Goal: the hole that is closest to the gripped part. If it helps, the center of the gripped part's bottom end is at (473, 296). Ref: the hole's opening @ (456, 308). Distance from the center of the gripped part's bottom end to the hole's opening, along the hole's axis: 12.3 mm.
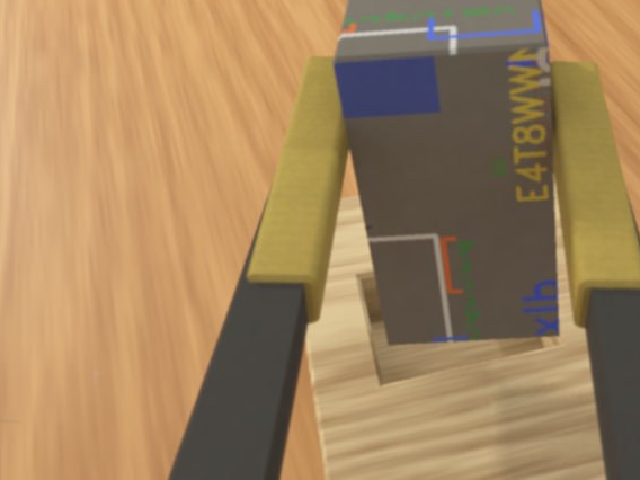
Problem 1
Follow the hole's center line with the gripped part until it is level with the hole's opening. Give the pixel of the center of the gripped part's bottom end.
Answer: (471, 343)

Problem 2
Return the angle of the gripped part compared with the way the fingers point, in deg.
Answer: 92°

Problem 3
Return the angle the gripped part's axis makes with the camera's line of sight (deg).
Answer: 42°

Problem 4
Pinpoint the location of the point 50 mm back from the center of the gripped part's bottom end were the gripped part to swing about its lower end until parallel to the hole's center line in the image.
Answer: (484, 53)

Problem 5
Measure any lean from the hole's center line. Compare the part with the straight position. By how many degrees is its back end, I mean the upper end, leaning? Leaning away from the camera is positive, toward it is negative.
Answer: +2°

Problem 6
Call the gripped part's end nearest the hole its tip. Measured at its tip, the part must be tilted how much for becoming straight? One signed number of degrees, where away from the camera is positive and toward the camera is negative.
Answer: +2°

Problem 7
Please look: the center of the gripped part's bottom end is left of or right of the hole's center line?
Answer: Right

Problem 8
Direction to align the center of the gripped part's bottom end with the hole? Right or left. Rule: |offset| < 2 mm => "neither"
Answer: Left

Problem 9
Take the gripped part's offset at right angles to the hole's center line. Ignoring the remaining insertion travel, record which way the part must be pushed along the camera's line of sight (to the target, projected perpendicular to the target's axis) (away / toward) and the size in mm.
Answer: Away, 7.5 mm

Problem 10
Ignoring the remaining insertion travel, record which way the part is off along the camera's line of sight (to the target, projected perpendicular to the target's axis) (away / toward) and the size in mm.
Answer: Toward, 7.5 mm

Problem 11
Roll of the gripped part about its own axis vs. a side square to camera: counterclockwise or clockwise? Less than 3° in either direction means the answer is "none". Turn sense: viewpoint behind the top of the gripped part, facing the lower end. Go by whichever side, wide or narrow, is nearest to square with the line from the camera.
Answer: Clockwise

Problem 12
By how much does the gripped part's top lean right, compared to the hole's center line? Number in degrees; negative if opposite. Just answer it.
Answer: -6

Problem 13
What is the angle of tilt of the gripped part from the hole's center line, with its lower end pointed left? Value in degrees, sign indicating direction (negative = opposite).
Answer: -6

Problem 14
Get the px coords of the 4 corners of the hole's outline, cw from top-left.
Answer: (359, 276), (518, 245), (560, 342), (383, 381)

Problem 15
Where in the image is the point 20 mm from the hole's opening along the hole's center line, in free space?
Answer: (458, 231)

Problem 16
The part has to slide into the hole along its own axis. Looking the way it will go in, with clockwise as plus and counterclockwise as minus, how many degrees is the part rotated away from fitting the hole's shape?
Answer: +16°

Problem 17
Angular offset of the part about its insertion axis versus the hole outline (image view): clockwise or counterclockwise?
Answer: clockwise

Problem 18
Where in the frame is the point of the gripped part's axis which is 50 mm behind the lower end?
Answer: (445, 47)

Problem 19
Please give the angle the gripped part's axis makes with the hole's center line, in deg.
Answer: 7°
